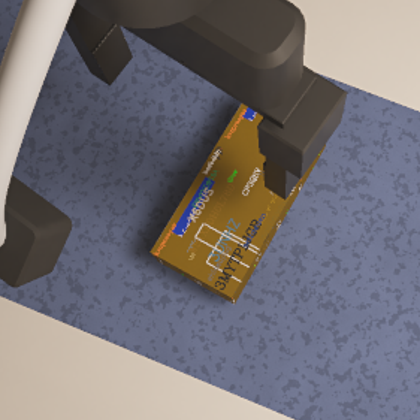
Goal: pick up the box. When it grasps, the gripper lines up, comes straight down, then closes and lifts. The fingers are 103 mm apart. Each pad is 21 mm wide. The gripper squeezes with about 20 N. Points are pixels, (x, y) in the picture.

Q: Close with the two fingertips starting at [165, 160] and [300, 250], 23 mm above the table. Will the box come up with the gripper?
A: Yes.
